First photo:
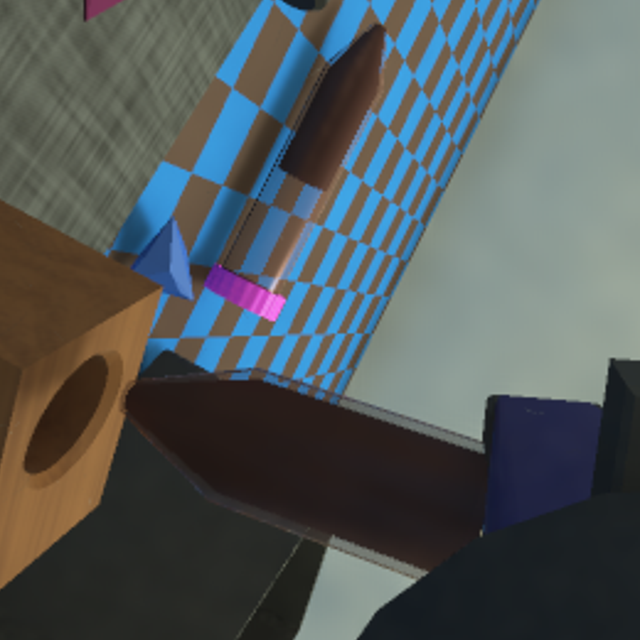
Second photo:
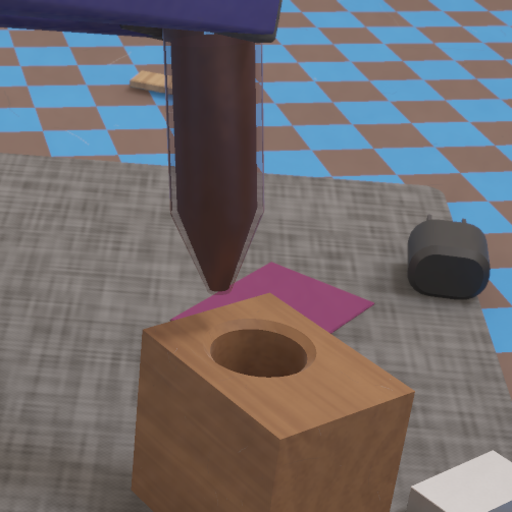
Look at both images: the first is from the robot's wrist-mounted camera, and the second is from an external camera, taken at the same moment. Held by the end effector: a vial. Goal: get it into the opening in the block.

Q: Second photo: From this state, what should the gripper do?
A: Tilt the vial's rear end 7° right and 9° toward the camera, pivoting on its tip. Move the vial 11.6 mm right and 7.5 mm toward the camera. Then guide it straight in.
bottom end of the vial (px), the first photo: (128, 396)
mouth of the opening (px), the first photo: (75, 419)
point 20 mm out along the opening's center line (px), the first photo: (167, 472)
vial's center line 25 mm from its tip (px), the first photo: (260, 443)
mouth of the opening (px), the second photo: (259, 346)
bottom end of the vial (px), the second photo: (219, 291)
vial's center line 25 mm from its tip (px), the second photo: (216, 194)
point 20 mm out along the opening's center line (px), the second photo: (268, 276)
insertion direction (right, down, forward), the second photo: [-0.04, 0.84, 0.54]
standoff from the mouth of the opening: 10.4 mm
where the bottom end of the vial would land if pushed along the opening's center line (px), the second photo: (215, 326)
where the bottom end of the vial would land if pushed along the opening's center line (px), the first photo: (78, 368)
